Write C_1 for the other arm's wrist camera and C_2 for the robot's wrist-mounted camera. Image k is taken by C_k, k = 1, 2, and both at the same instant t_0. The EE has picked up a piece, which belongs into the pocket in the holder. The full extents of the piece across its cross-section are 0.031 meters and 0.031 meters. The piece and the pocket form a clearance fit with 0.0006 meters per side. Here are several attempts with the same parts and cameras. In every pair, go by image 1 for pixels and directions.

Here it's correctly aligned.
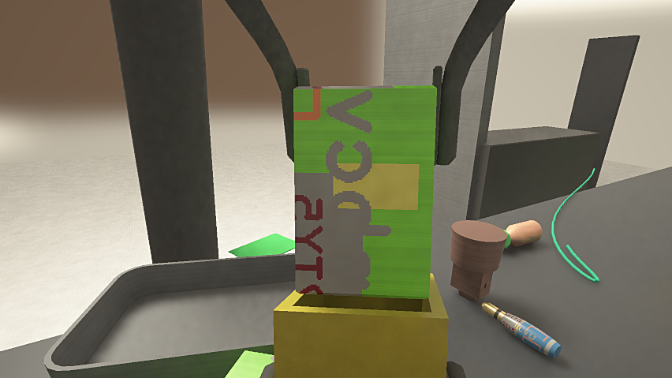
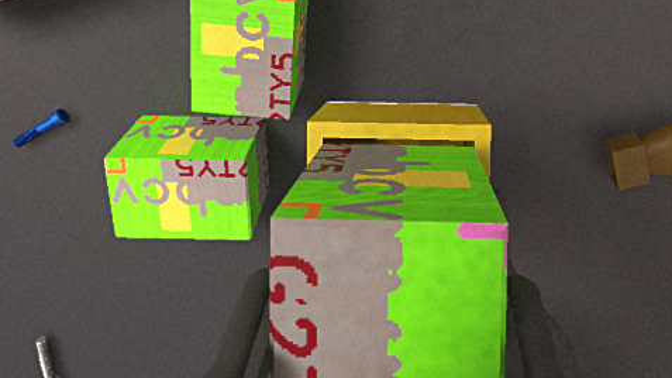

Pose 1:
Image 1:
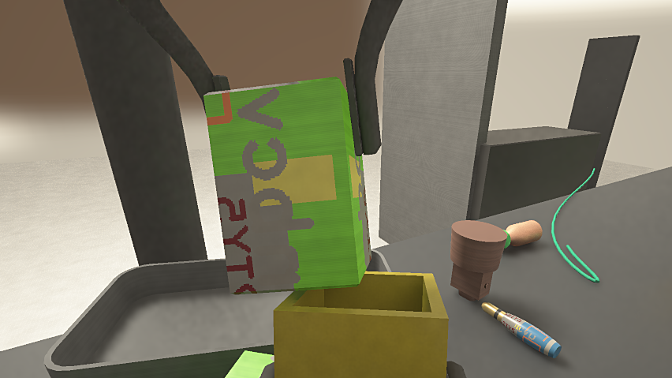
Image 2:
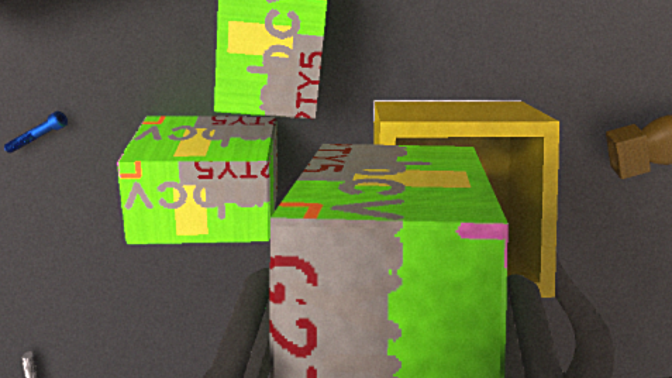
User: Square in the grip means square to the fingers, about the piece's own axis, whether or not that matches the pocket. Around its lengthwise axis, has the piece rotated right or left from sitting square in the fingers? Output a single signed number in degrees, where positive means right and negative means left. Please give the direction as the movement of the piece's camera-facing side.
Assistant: 0
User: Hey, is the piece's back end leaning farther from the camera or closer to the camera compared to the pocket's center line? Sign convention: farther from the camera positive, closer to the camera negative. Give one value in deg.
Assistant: 2
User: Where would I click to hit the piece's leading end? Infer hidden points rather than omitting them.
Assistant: [311, 275]
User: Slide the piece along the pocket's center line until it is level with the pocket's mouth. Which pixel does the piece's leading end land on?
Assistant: [311, 286]

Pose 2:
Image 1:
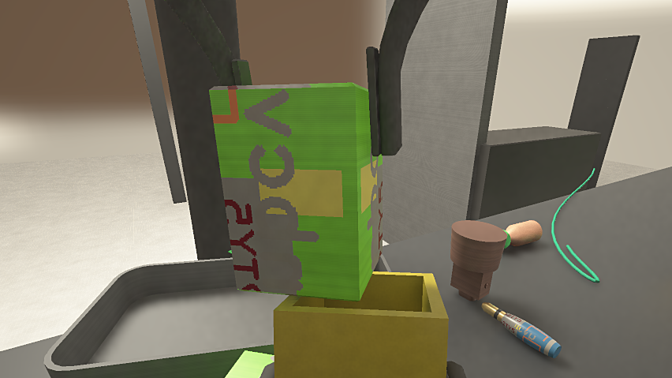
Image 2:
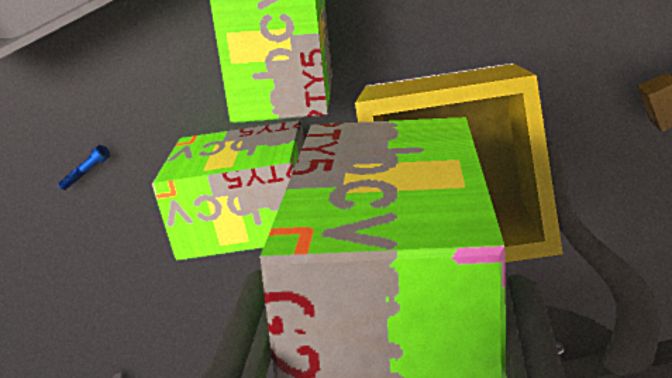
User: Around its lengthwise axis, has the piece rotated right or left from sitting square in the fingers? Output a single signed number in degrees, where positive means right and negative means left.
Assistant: 3
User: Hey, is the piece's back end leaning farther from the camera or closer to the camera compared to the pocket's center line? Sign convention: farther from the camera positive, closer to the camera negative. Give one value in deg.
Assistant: -11
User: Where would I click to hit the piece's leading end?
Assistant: [318, 270]
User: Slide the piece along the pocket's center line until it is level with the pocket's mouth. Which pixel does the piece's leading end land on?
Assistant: [318, 285]

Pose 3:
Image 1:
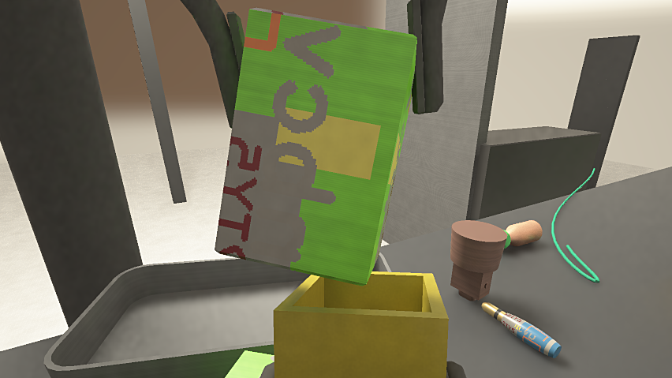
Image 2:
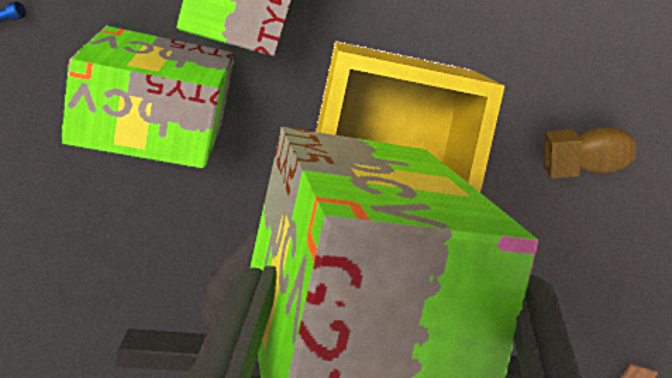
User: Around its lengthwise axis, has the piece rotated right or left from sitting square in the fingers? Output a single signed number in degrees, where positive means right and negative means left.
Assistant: -13
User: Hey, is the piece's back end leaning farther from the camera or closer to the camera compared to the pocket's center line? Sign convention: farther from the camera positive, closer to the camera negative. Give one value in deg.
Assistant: -2
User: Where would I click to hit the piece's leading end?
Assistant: [310, 255]
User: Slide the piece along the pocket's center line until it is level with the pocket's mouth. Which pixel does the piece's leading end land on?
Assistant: [310, 300]

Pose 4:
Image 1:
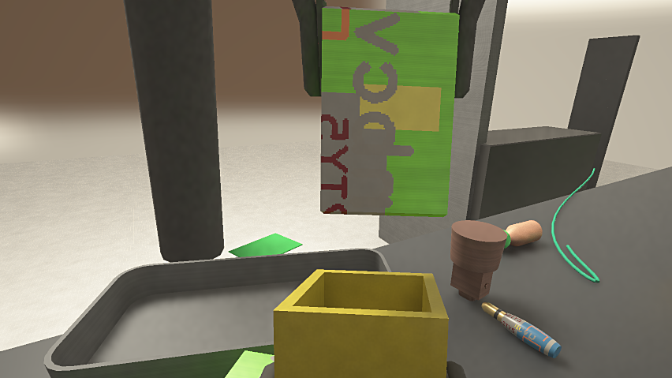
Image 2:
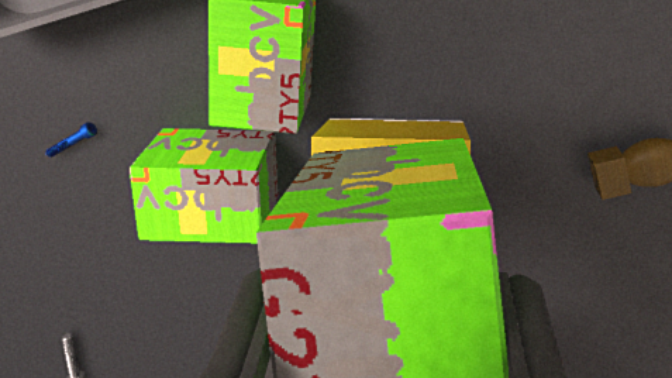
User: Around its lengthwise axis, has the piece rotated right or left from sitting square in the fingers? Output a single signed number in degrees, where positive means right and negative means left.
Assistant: 7
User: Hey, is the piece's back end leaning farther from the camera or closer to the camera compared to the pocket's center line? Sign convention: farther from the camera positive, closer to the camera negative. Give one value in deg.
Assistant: -1
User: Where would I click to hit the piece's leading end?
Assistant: [380, 210]
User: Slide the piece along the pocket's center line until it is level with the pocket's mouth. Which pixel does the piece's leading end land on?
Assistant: [379, 282]

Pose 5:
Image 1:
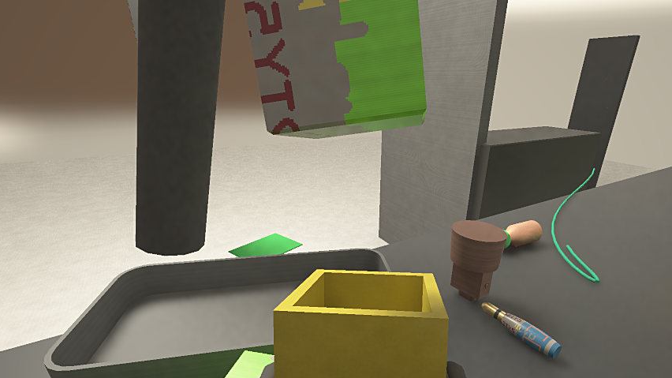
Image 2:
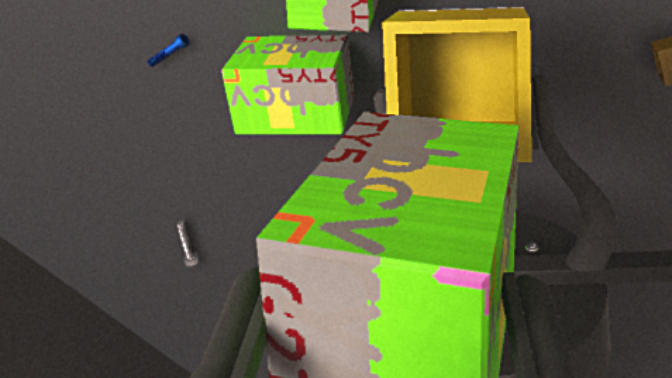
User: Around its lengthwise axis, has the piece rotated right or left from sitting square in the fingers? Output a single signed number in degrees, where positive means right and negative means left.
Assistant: 2
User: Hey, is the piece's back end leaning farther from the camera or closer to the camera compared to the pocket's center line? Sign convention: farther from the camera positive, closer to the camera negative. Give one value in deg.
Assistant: -5
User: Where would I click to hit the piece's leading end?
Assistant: [358, 129]
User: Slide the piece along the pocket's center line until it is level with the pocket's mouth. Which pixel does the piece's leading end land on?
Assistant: [356, 300]
